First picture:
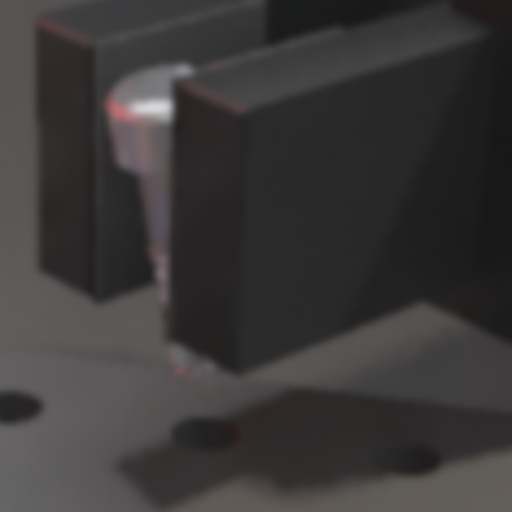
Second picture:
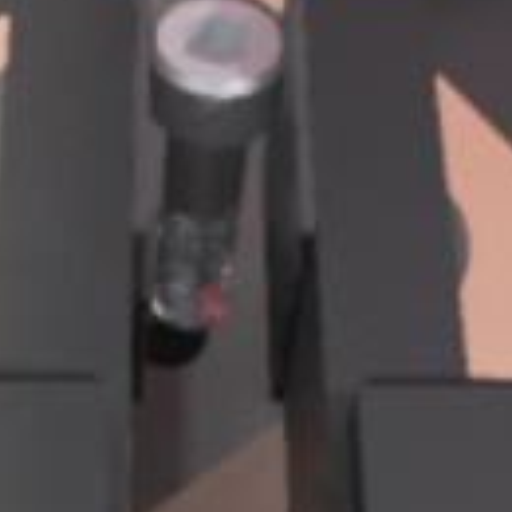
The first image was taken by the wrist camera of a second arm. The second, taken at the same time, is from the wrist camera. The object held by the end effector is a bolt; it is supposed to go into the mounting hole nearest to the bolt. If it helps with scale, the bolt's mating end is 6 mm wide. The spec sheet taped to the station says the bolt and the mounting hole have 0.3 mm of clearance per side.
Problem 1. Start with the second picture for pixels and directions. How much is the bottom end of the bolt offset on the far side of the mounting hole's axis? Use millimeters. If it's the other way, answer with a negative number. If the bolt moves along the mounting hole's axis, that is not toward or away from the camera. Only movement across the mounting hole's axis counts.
-0.6

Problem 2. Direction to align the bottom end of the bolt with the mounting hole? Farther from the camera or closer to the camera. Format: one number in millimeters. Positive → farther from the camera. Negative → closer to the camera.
0.6

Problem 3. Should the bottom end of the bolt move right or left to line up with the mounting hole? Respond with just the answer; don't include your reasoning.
left

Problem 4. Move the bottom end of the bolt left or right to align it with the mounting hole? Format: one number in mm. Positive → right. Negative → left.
-1.6

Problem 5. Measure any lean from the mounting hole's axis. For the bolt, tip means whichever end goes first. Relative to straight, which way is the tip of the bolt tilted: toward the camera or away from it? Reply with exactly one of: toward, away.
toward

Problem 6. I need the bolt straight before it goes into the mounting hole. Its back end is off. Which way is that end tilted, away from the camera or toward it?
Away from the camera.

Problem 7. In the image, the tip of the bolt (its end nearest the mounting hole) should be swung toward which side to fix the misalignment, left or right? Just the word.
right

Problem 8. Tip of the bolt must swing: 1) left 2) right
2
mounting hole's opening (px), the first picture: (205, 433)
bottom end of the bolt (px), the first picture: (202, 360)
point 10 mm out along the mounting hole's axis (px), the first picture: (209, 336)
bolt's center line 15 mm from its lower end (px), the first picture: (180, 217)
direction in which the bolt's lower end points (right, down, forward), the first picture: [0.11, 0.74, 0.67]
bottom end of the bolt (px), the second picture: (190, 300)
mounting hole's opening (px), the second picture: (167, 331)
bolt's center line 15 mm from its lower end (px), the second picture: (204, 166)
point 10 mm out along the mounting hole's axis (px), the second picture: (170, 271)
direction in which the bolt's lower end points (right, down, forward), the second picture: [-0.05, 0.69, 0.72]
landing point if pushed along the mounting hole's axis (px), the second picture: (187, 339)
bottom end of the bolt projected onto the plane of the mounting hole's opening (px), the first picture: (199, 424)
